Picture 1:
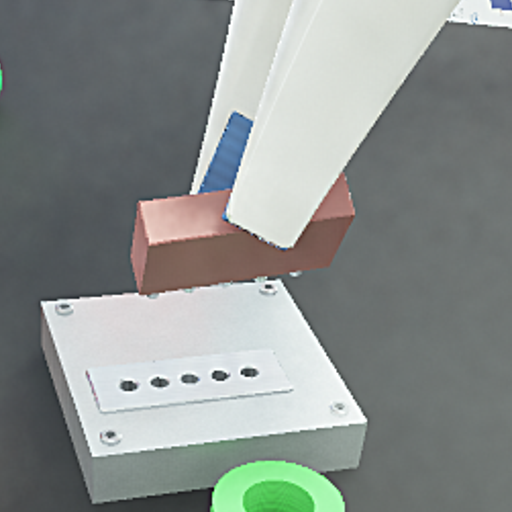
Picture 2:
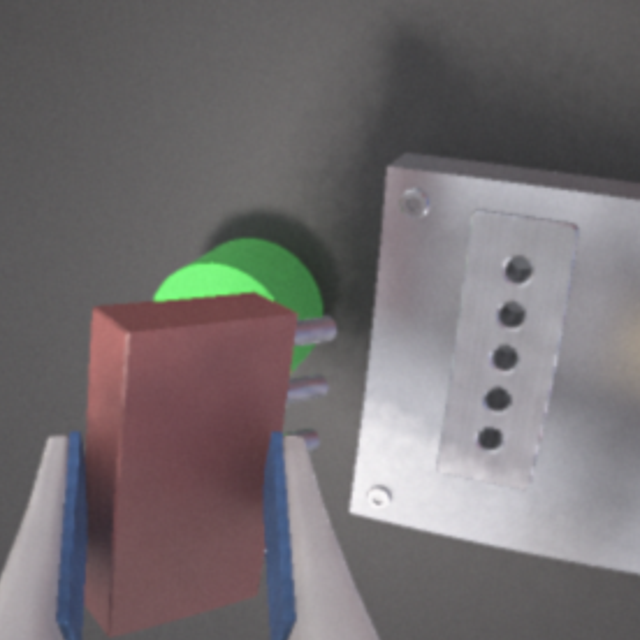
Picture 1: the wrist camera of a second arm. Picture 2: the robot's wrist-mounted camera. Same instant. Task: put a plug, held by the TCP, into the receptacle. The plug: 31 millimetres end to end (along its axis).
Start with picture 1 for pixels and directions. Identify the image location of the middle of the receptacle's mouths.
(189, 377)

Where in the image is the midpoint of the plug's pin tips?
(224, 281)

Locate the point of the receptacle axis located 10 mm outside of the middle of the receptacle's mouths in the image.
(192, 344)

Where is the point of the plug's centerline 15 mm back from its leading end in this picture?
(235, 248)

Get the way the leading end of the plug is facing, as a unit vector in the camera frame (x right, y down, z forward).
[-0.12, 0.23, 0.97]

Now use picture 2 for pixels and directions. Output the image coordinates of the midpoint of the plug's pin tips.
(311, 439)

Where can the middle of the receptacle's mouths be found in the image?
(504, 359)

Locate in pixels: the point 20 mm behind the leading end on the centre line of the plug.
(183, 467)

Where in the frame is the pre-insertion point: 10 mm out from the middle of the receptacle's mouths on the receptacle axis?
(497, 383)

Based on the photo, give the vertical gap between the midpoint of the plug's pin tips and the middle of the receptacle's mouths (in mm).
40.6

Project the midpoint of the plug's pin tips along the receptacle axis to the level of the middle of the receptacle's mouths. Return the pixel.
(387, 334)

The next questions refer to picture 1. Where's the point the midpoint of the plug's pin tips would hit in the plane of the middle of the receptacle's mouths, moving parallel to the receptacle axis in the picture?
(210, 429)

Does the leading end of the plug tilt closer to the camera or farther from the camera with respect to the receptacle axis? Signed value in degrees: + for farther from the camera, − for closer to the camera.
32.9

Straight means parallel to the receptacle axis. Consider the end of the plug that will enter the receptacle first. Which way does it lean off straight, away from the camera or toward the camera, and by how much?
Away from the camera, 32.9°

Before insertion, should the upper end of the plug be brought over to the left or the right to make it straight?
left

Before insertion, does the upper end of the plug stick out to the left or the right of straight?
right

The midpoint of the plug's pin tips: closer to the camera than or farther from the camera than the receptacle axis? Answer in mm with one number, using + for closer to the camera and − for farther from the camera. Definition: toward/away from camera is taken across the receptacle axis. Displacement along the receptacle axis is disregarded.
20.4
